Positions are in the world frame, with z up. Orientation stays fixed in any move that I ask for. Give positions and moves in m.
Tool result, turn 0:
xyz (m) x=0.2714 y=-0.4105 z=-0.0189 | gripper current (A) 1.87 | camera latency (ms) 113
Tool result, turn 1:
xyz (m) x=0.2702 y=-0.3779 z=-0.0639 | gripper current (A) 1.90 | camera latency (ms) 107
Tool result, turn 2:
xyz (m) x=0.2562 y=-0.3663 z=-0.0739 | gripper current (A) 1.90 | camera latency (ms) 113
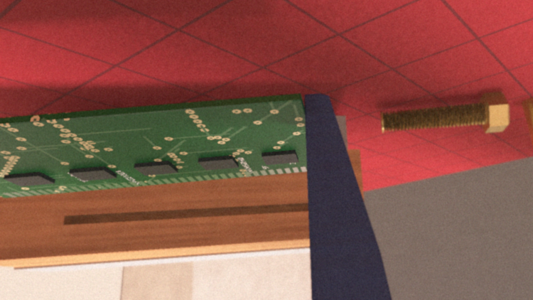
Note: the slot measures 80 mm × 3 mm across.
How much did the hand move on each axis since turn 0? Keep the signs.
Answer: x=-0.0152 y=0.0442 z=-0.0550
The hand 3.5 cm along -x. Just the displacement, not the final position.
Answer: x=-0.0350 y=0.0000 z=0.0000
